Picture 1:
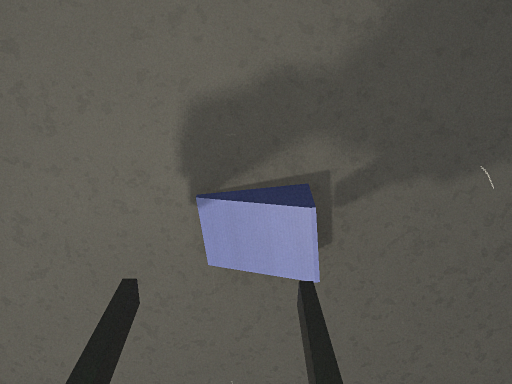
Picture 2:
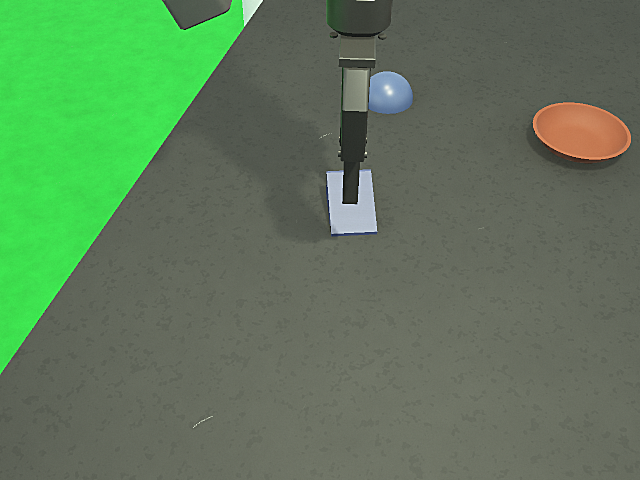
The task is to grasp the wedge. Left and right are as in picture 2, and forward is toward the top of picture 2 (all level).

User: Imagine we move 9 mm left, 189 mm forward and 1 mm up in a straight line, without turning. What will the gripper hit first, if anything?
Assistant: Nothing
